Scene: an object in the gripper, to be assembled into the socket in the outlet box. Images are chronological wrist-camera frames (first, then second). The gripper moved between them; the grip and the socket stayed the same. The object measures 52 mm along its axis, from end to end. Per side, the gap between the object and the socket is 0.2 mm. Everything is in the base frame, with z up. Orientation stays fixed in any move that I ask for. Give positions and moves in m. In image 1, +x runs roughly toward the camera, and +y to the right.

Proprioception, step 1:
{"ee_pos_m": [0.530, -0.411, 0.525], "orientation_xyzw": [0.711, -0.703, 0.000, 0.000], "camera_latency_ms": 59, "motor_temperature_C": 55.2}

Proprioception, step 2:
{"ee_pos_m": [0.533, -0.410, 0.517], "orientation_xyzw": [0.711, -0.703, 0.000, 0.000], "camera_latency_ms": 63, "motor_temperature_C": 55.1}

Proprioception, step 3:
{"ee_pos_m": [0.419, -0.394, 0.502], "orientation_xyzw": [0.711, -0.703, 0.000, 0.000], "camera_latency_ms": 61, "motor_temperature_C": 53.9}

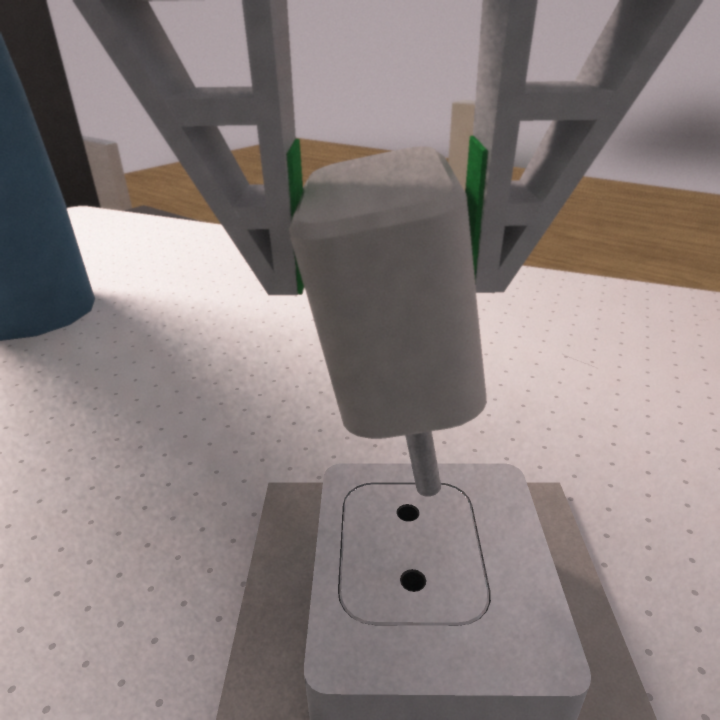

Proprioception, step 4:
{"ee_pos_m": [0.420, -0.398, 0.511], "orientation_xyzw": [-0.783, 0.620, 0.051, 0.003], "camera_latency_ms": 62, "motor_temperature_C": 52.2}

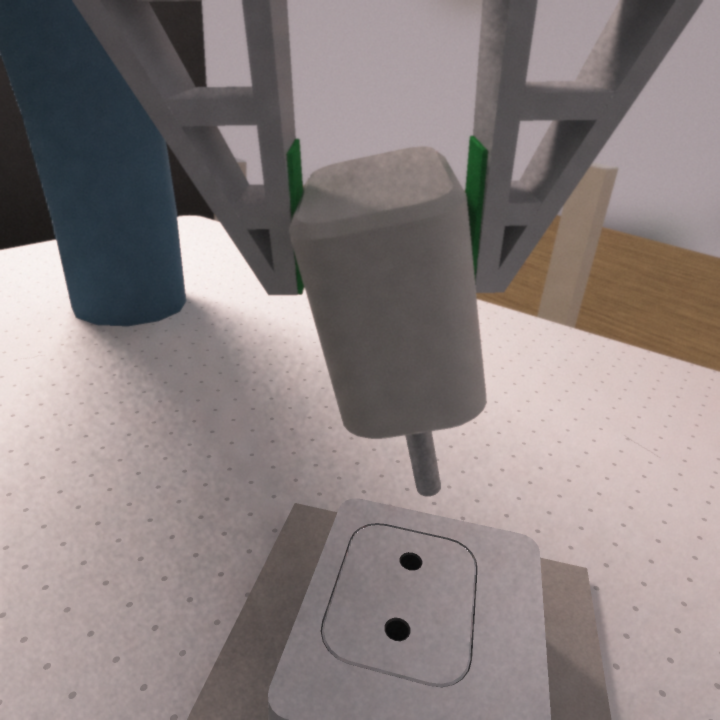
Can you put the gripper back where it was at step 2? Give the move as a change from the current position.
[0.113, -0.012, 0.006]
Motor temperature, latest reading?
52.2 C
